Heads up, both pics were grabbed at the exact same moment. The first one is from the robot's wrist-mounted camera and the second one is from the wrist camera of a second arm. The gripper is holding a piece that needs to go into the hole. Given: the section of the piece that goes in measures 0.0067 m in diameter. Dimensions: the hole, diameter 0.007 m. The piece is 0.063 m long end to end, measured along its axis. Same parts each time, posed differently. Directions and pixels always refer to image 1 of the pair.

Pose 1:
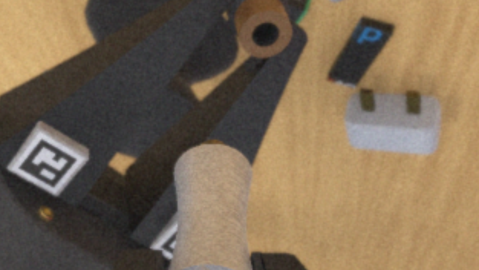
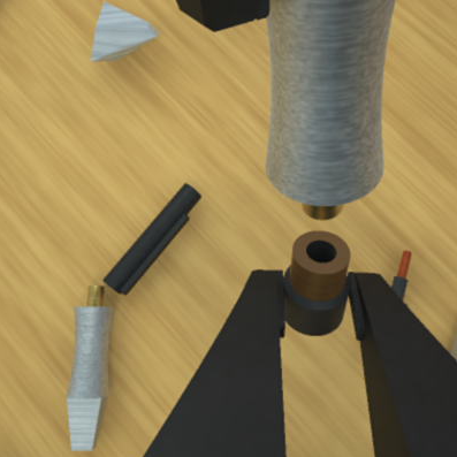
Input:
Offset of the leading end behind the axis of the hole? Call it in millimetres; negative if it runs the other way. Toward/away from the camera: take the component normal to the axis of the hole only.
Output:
7.3

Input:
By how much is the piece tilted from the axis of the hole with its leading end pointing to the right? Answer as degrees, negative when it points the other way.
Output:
6

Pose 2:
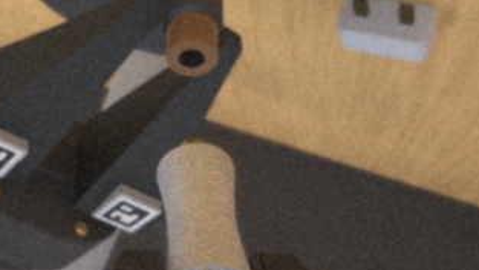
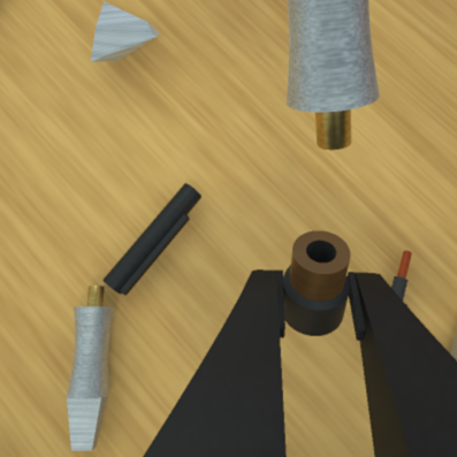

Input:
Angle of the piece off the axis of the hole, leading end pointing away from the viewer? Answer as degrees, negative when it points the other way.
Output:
18

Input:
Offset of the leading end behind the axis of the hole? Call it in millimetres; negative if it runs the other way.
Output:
-1.4

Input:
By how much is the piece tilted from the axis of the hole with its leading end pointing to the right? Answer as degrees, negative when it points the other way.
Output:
-5

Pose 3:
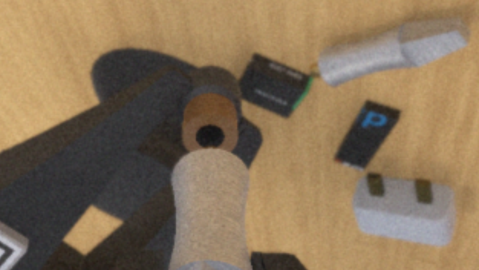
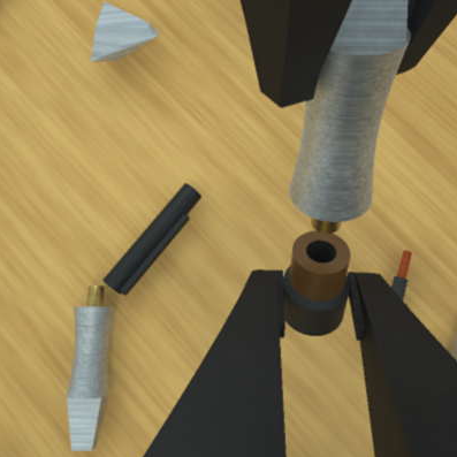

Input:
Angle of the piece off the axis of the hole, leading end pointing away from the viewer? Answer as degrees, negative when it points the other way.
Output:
0

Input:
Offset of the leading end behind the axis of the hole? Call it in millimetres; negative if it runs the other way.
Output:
-0.1

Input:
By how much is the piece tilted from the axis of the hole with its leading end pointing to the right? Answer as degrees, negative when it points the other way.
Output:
0

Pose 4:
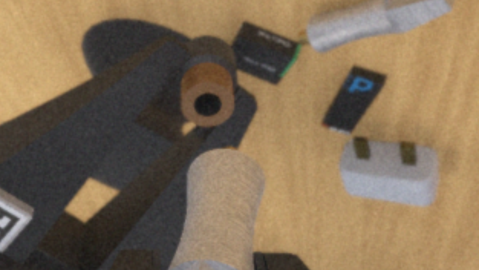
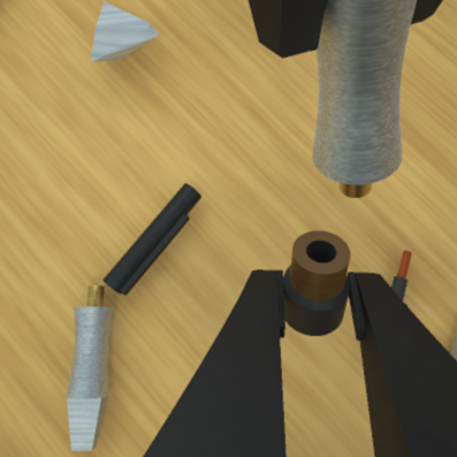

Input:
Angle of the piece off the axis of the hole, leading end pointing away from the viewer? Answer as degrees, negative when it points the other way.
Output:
3

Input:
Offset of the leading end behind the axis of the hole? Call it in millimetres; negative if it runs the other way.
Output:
2.9

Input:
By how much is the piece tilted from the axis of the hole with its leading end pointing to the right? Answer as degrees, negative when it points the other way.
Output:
8

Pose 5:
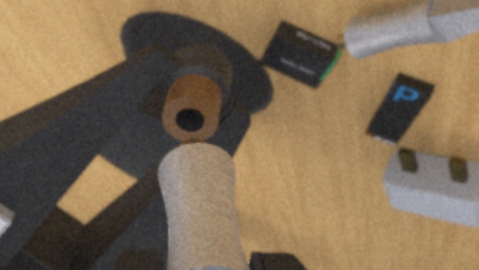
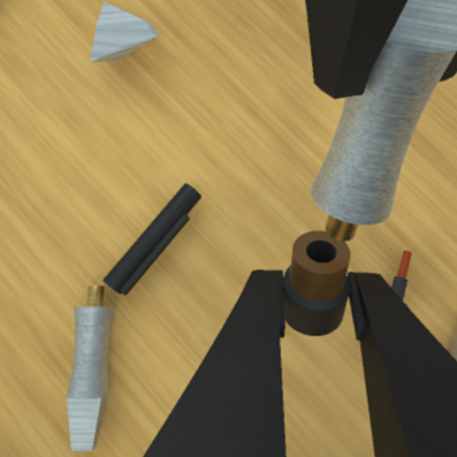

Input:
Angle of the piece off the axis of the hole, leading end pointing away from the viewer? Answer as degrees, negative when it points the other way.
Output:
2

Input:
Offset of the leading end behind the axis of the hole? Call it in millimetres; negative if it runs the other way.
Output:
2.3

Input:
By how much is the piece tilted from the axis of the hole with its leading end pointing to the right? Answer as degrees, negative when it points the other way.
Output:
-10

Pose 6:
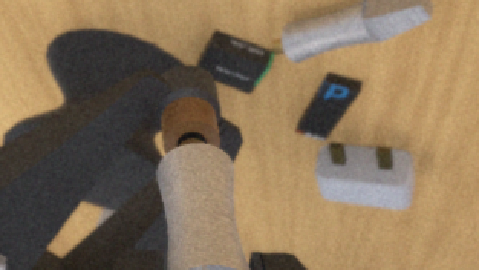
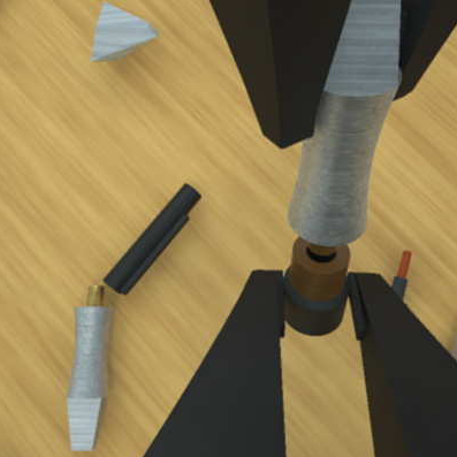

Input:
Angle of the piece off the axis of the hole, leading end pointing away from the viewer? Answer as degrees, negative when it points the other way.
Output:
0

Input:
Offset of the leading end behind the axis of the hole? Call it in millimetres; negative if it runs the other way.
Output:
0.0

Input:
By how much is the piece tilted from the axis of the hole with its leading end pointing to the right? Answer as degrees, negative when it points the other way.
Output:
0
